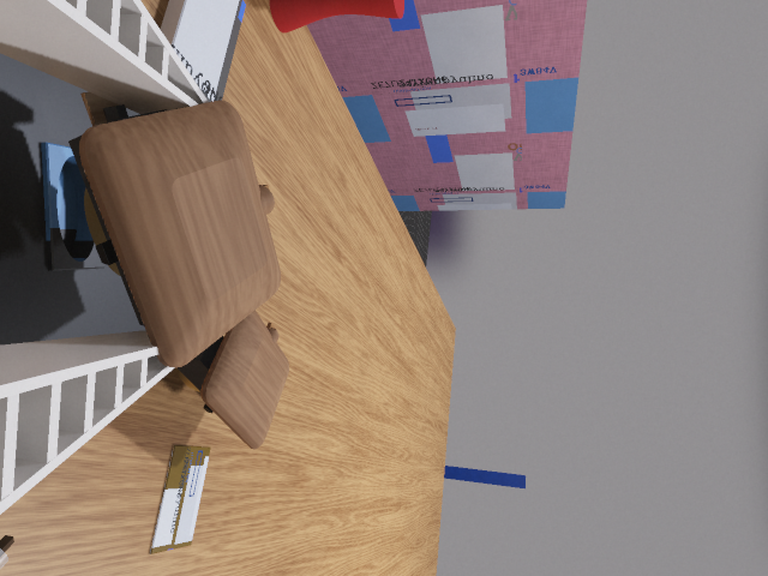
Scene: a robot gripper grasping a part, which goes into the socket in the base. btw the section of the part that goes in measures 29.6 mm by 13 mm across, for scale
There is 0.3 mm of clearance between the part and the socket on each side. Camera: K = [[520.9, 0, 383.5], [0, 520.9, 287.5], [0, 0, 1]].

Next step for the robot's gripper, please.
Swing the part's rear end 8° away from the camera, pivoting on its leading end. Roll it 21° clockwise, as seen from its rear end. Move the part 6.2 mm up in the image. Then slide it straight in.
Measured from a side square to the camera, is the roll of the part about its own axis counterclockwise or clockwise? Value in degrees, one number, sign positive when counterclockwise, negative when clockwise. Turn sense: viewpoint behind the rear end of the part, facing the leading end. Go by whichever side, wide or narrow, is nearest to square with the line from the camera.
18
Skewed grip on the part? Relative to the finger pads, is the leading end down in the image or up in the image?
down
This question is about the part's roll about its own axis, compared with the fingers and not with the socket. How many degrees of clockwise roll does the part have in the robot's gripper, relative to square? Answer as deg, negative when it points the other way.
-26
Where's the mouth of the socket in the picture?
(78, 209)
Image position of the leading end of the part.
(110, 230)
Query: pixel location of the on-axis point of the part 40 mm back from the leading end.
(221, 227)
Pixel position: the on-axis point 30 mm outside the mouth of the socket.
(165, 207)
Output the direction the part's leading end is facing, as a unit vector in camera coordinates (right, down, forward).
[-0.91, -0.03, 0.41]
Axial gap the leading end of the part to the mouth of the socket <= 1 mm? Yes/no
no
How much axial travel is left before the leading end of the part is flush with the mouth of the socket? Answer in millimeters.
10.7 mm
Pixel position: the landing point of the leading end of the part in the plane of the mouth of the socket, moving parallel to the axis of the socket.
(80, 230)
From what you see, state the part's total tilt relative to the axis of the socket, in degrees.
8°
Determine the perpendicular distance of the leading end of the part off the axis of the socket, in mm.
6.2 mm
